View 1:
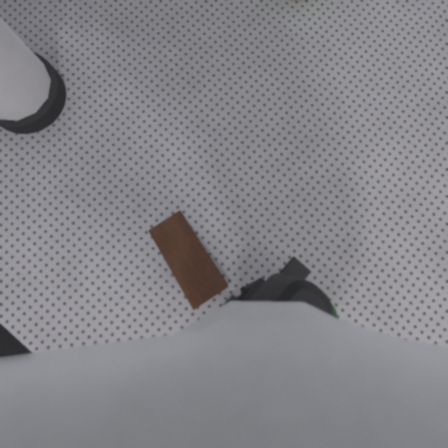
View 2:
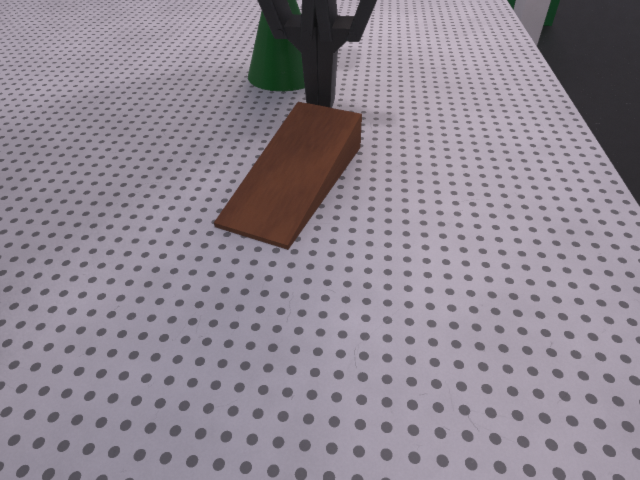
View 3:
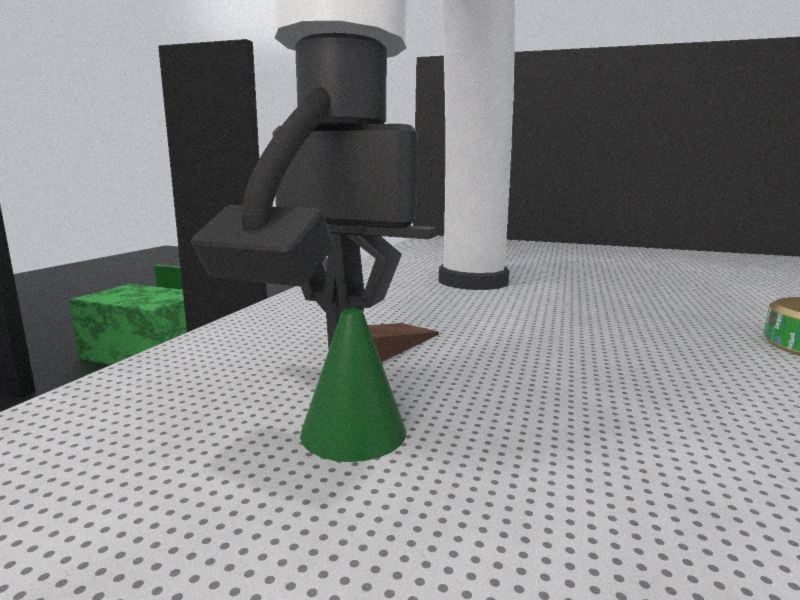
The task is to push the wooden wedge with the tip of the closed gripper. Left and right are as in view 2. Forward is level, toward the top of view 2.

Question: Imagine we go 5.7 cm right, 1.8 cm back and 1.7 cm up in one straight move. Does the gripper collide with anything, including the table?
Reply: No.
